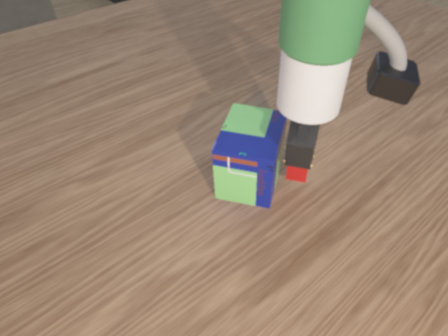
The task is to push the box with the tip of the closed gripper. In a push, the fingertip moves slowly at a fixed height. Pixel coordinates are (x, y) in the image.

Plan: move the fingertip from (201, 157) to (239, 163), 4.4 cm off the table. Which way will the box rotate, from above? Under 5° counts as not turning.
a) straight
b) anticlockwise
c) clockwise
b
